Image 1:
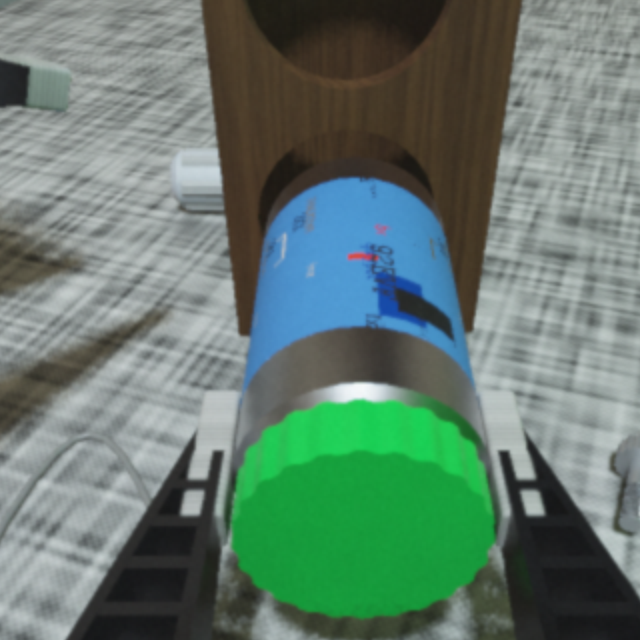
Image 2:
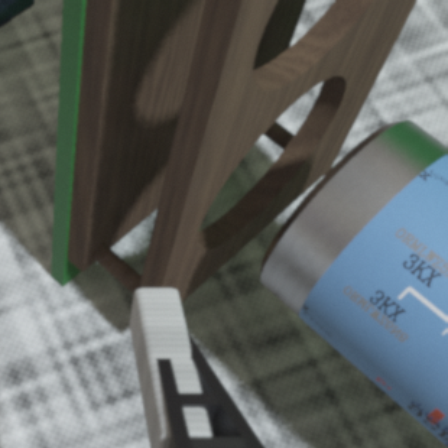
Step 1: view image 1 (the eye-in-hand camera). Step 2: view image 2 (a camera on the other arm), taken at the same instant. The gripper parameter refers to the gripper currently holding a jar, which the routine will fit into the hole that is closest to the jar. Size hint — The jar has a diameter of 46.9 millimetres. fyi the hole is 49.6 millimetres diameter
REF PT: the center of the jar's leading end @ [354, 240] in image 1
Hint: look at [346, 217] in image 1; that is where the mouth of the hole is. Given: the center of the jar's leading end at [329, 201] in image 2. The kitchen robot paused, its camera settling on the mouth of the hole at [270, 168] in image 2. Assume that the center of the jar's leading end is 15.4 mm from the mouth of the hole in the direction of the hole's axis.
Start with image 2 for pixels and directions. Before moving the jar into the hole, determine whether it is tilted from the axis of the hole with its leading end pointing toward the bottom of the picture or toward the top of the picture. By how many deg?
Up, 1.3°

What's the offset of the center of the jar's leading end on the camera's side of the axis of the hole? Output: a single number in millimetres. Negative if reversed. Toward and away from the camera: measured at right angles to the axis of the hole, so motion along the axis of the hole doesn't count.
+0.6

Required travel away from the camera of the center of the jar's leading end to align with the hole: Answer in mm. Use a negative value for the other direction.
+0.6

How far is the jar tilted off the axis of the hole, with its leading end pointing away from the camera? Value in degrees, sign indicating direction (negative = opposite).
+1.7

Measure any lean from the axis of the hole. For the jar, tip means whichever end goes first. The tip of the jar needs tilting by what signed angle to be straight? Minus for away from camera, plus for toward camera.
+1.7°

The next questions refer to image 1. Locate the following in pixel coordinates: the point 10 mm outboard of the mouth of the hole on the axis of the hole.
[348, 235]

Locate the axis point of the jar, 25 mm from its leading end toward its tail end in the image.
[355, 292]

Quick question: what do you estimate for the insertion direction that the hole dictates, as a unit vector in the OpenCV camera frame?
[-0.04, -0.70, 0.71]

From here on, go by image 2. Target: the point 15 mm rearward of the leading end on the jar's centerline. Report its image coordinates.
[381, 243]

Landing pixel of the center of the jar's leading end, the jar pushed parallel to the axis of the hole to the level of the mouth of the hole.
[276, 160]

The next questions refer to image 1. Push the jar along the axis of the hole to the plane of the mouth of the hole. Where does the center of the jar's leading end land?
[351, 211]
